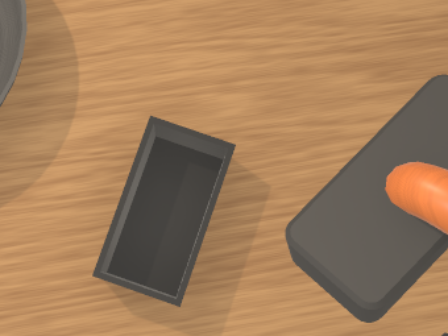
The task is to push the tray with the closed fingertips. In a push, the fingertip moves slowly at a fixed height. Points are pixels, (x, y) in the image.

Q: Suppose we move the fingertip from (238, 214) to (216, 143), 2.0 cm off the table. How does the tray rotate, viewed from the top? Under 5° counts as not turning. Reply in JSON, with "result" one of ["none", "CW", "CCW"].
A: {"result": "CCW"}
